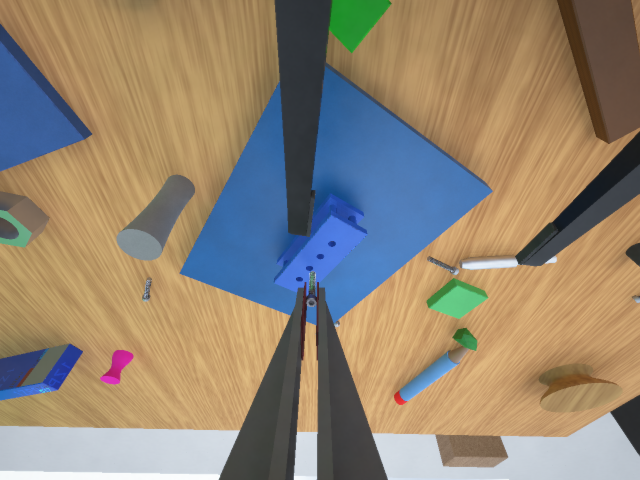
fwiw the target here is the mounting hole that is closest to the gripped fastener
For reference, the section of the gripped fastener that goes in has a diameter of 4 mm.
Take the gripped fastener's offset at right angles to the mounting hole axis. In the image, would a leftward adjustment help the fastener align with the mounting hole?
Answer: Yes

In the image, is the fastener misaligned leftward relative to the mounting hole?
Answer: No

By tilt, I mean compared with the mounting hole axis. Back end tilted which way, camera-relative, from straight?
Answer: Toward the camera.

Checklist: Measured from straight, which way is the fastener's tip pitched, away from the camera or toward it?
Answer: The tip is pitched 15° away from the camera.
